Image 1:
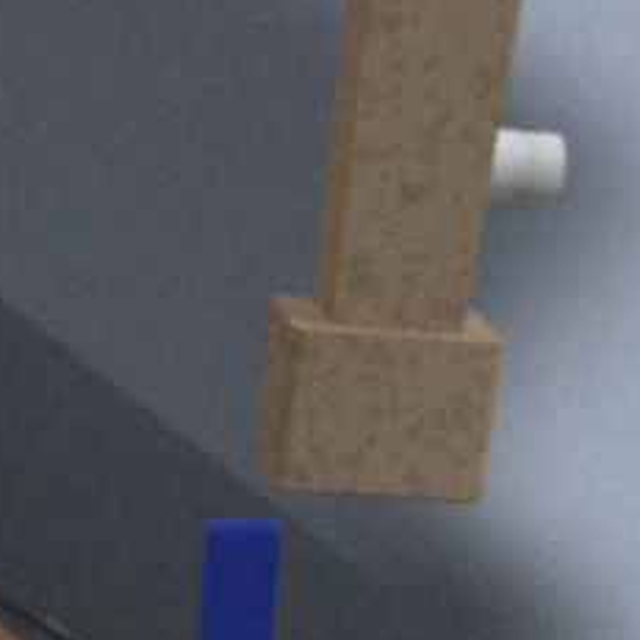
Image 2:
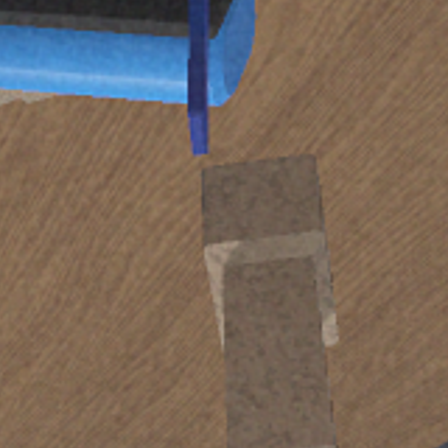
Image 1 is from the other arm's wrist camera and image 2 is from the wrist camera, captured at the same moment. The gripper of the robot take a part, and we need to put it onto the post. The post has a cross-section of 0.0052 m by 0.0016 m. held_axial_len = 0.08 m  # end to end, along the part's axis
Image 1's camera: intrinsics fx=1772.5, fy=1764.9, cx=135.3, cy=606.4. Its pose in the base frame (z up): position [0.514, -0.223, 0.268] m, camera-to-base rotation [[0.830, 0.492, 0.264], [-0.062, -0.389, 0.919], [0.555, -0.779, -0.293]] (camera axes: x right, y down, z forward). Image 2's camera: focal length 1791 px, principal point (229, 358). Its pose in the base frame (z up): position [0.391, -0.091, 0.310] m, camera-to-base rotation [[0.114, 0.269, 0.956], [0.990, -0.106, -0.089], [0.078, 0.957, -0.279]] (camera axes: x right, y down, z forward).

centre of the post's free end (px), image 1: (244, 521)
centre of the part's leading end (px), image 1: (364, 474)
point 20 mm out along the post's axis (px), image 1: (267, 235)
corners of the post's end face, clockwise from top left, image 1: (206, 515), (280, 519), (282, 526), (207, 523)
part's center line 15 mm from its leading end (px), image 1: (392, 269)
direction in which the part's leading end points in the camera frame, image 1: [-0.09, 0.93, 0.36]
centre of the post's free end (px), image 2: (198, 135)
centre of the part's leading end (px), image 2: (266, 216)
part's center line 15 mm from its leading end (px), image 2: (274, 321)
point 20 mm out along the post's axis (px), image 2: (197, 270)
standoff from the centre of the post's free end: 1.9 mm
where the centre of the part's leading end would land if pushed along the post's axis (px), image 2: (266, 204)
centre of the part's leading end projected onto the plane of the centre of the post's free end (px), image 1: (361, 499)

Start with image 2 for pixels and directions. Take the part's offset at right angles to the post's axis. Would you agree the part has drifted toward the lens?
No

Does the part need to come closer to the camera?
Yes.

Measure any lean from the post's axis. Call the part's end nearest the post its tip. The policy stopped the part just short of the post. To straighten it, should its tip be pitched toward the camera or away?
Its tip should be pitched away from the camera.

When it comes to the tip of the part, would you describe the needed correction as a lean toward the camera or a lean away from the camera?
Away

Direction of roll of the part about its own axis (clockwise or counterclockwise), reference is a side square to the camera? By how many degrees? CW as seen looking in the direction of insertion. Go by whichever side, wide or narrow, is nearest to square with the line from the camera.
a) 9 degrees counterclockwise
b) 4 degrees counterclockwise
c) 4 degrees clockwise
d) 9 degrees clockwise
b

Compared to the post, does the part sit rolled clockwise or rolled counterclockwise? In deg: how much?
counterclockwise, 3 degrees

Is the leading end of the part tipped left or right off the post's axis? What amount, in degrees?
left, 2 degrees

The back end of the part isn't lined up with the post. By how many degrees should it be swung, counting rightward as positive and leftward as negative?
-2°

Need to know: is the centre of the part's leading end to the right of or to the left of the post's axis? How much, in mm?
right, 6.5 mm

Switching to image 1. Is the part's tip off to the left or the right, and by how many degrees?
The left, 2°

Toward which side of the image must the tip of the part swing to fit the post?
Right
